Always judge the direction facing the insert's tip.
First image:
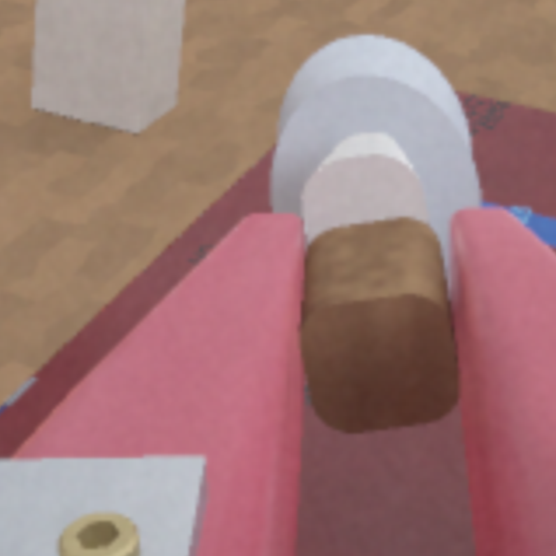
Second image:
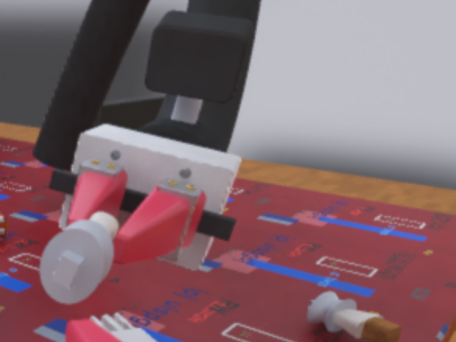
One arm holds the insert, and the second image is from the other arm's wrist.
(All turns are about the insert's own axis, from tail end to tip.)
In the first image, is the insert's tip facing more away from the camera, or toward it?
Away
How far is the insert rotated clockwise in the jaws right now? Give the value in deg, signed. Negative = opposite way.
8.1
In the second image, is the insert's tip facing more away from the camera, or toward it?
Toward
